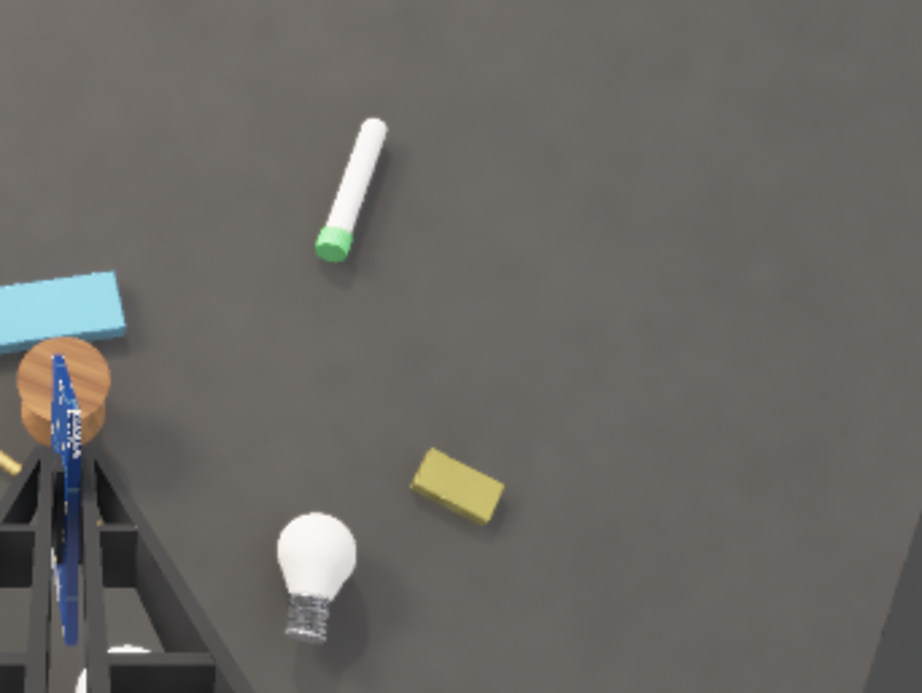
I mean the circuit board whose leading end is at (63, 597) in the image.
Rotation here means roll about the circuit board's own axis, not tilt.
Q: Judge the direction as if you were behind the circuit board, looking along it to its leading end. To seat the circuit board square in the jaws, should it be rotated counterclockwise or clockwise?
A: clockwise
